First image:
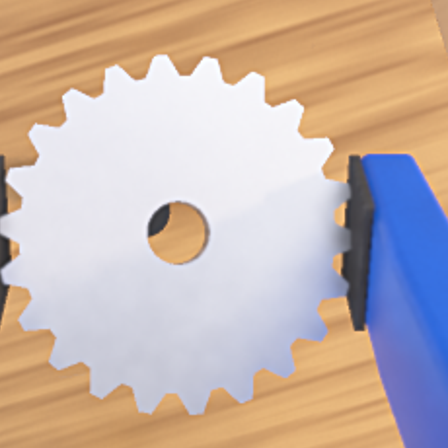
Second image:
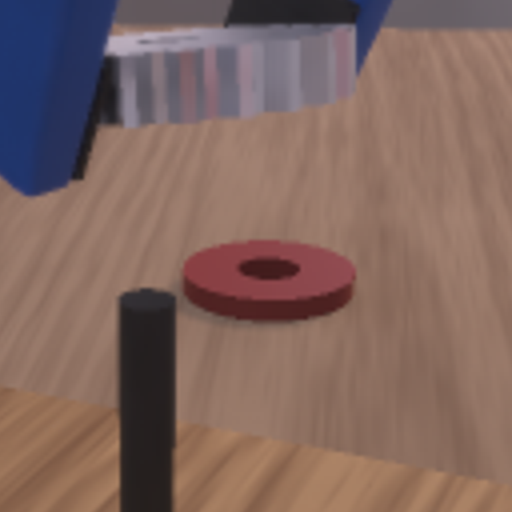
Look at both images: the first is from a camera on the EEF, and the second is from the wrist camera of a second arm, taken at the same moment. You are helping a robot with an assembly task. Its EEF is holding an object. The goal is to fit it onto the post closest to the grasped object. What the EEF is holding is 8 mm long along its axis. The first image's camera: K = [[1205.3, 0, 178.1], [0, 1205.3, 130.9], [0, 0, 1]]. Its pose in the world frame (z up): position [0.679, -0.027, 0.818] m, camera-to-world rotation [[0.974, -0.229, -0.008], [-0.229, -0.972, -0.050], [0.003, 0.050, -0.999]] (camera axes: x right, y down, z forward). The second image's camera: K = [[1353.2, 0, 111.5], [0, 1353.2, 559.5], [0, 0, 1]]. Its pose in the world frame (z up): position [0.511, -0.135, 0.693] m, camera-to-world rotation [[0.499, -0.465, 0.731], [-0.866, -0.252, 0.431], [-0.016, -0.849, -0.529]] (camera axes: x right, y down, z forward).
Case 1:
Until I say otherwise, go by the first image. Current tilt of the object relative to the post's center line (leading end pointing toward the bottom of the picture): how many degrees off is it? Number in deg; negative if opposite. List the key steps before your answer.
Leading end at [174, 233]
10 mm back along its center line: [179, 232]
If it were straight, that would be at [174, 243]
The difference has a component of 10.3 px toward the top of the picture
At about 7.48 px/mm, that's 10.3 / 7.48 = 1.4 mm
Its rear end leans asin(1.4 / 10) = 8° that way, so its leading end points toward the bottom of the picture
=> +8
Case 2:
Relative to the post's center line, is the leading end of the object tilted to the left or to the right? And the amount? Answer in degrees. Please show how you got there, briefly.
Leading end at [174, 233]
10 mm back along its center line: [179, 232]
If it were straight, that would be at [174, 243]
The difference has a component of 4.5 px to the right
At about 7.52 px/mm, that's 4.5 / 7.52 = 0.6 mm
Its rear end leans asin(0.6 / 10) = 3° that way, so its leading end points to the left
=> Left, 3 deg
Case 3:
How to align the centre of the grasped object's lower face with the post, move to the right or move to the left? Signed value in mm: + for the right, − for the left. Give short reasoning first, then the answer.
Leading end at [174, 233], post at [144, 212]
Gap along the axis ≈ 25.7 mm
Pushed straight on, it lands at [174, 211]
Its miss has a component of 30.3 px to the right
Scale that way ≈ 6.15 px/mm
Offset = 30.3 / 6.15 = 4.9 mm
=> -4.9
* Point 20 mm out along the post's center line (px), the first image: [141, 228]
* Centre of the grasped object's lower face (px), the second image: [171, 104]
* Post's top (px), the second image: [146, 299]
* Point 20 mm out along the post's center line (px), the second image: [146, 155]
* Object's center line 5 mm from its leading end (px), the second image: [168, 64]
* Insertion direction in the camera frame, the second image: [0.02, 0.85, 0.53]
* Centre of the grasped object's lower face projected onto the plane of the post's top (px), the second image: [169, 289]
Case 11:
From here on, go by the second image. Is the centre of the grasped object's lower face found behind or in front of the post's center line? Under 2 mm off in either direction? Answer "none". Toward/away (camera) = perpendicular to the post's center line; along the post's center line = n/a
Behind
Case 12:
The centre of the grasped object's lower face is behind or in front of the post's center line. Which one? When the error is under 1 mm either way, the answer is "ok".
Behind
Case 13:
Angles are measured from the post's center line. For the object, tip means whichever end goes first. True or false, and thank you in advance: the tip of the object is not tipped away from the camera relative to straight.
True
